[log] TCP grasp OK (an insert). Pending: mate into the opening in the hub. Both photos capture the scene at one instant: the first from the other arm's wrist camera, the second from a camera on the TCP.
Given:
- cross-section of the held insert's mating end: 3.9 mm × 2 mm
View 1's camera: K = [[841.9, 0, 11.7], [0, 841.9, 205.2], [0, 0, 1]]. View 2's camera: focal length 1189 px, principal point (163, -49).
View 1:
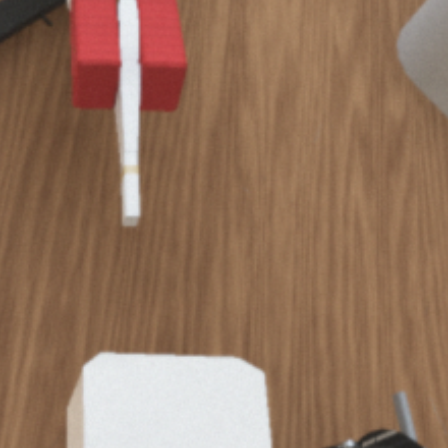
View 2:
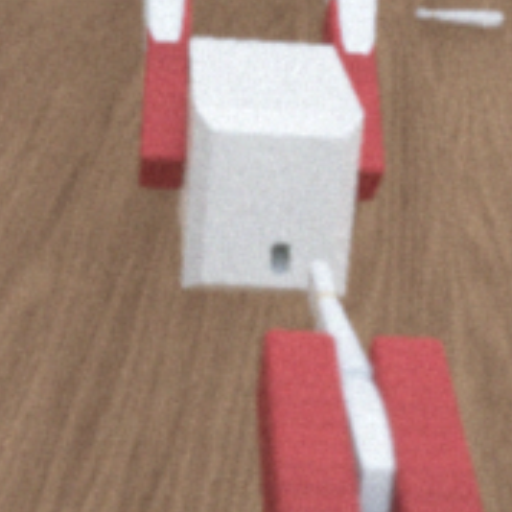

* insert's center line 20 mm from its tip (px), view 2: (344, 385)
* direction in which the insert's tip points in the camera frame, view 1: [-0.03, 0.91, -0.42]
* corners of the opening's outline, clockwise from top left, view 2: (271, 241), (291, 243), (288, 275), (268, 274)
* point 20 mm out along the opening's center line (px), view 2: (296, 345)
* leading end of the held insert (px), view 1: (131, 220)
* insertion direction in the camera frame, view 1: [-0.03, 0.91, -0.42]
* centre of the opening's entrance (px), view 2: (280, 258)
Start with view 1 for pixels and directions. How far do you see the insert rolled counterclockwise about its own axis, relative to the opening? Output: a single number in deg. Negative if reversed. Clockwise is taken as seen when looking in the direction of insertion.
0
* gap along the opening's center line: 21 mm
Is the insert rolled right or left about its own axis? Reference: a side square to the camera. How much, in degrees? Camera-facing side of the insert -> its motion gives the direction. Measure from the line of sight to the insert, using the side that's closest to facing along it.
Hard to tell from this view: probably between 2° left and 32° right. I'd look again from closer, or from another side.
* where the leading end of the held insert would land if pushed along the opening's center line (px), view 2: (296, 194)
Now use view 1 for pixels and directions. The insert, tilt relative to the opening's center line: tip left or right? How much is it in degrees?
0°
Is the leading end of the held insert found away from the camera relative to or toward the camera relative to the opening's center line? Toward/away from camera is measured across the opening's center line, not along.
toward
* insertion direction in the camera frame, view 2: [0.00, -0.22, 0.98]
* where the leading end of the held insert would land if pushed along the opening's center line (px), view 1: (135, 370)
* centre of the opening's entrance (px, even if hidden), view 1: (135, 386)
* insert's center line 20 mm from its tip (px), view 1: (127, 97)
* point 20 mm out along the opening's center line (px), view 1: (131, 250)
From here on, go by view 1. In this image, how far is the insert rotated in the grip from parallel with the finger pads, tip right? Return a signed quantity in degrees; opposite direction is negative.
0
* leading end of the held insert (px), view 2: (317, 277)
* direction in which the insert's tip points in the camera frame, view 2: [0.00, -0.22, 0.98]
